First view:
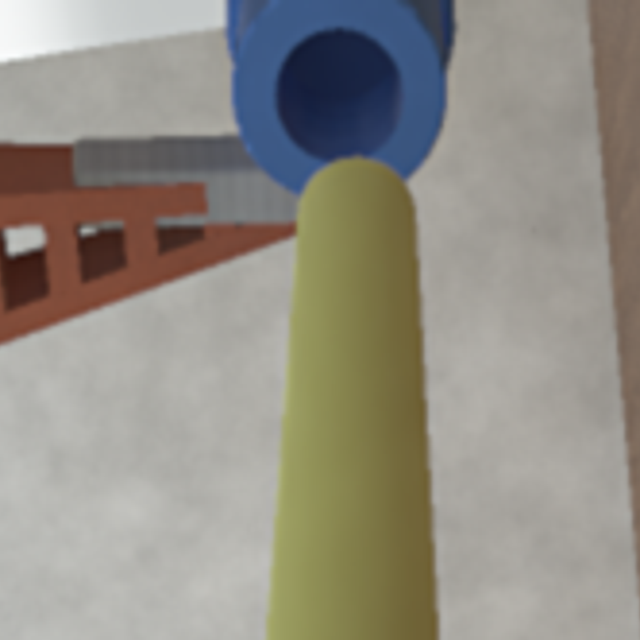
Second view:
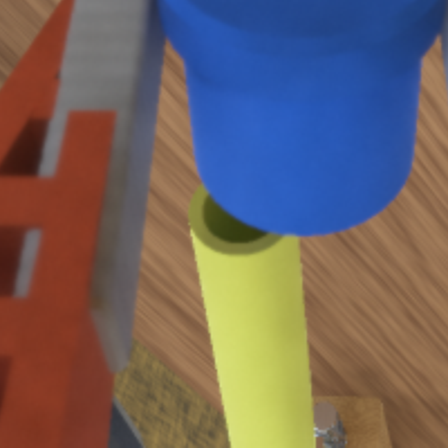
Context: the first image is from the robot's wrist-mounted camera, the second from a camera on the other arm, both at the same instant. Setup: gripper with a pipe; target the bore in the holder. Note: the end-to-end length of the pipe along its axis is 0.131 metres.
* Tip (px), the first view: x=357, y=219
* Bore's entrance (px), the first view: x=339, y=97
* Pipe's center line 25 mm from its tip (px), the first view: x=356, y=340
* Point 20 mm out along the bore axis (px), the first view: x=337, y=186
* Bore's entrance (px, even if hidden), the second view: x=303, y=144
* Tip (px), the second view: x=242, y=208
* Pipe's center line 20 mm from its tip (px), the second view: x=257, y=319
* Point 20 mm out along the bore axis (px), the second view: x=305, y=270
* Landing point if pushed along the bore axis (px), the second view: x=236, y=130
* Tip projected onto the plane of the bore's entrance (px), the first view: x=357, y=167
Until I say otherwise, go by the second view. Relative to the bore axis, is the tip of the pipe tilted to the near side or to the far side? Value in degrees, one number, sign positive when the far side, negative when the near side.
0
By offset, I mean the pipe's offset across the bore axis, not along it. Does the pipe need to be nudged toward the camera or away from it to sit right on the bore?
Toward it
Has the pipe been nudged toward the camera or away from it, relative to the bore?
Away from it
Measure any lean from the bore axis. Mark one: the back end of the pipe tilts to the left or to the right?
right
